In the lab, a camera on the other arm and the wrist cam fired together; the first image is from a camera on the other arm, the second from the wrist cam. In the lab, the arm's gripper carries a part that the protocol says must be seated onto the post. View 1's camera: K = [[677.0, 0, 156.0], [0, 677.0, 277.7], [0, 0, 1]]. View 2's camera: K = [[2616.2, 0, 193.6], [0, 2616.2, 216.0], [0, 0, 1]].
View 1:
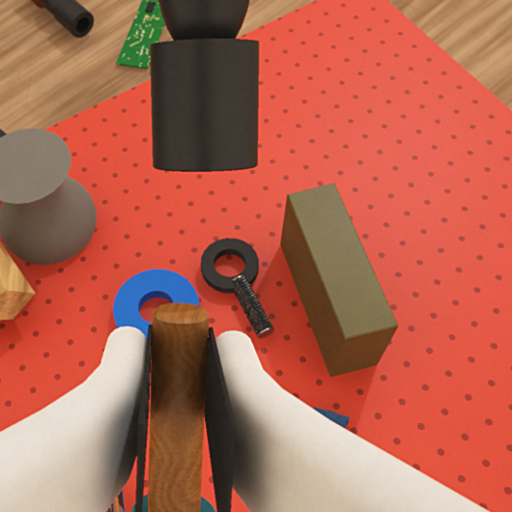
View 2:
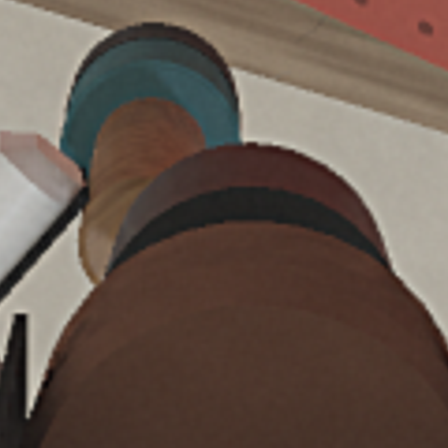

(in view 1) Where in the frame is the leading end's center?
[204, 166]
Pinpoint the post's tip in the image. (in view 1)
[180, 310]
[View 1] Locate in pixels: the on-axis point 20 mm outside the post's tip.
[184, 200]
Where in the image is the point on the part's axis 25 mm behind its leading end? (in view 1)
[204, 19]
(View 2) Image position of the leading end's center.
[248, 281]
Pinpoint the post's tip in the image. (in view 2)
[144, 245]
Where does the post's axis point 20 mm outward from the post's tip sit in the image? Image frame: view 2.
[140, 304]
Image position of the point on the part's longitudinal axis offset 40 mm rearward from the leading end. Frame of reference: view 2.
[251, 416]
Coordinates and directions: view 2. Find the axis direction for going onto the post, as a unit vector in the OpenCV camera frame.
[0.00, -0.20, 0.98]
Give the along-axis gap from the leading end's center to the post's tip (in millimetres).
25 mm
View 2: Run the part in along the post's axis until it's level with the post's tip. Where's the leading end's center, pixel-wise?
[240, 209]
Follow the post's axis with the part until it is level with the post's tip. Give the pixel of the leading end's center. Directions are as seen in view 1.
[199, 299]
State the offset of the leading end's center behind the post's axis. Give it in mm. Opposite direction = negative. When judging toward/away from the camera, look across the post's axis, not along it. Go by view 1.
7
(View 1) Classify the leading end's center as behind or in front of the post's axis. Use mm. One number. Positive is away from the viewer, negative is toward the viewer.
7
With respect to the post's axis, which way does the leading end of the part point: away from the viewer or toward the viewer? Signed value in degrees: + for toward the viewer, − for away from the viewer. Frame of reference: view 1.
1
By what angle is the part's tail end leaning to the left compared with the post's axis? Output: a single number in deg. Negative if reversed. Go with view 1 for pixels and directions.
3
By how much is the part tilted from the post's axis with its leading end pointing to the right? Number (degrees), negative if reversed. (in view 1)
3
